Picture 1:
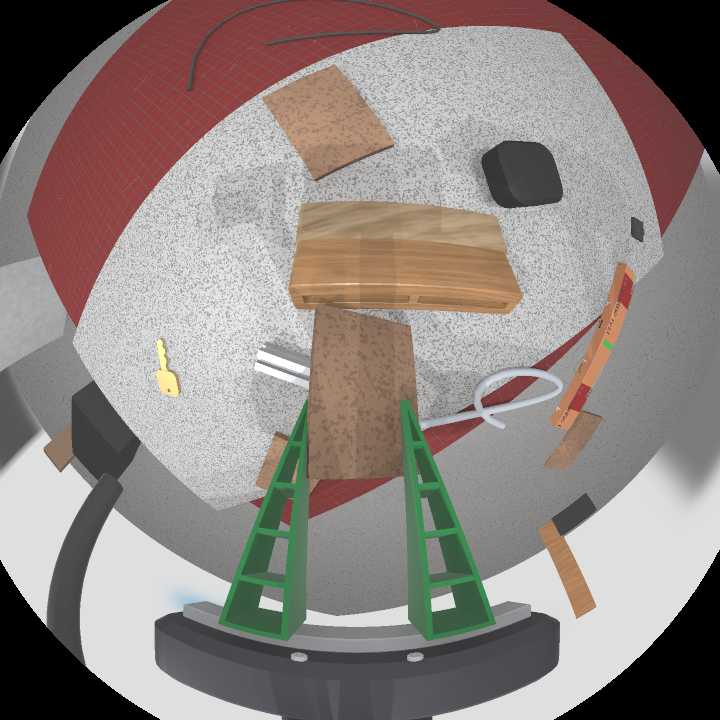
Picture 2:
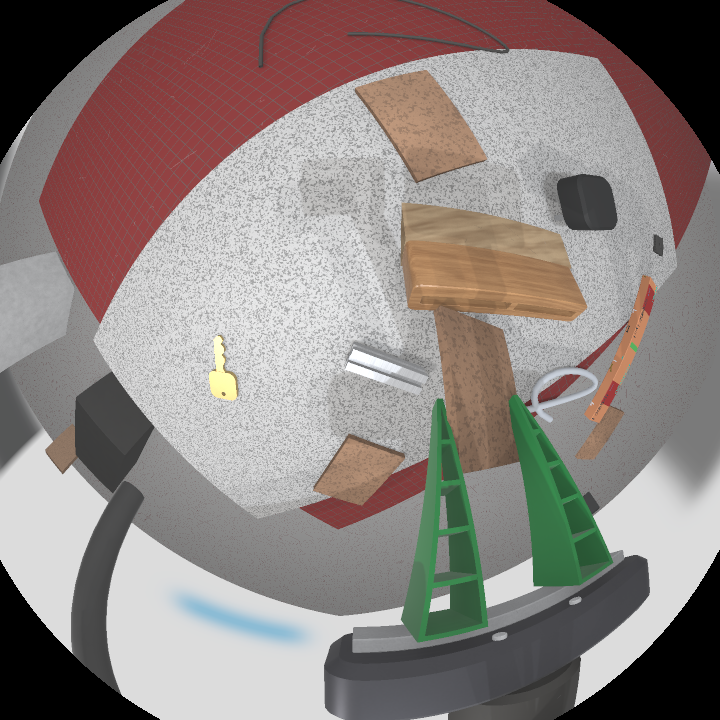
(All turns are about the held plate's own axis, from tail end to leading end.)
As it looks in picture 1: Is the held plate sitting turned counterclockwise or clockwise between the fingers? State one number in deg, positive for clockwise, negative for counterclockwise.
23.1
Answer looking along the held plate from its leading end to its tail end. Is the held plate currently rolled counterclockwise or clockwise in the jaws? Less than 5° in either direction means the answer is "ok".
Counterclockwise
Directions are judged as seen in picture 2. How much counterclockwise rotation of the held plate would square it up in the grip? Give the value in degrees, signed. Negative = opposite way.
23.1
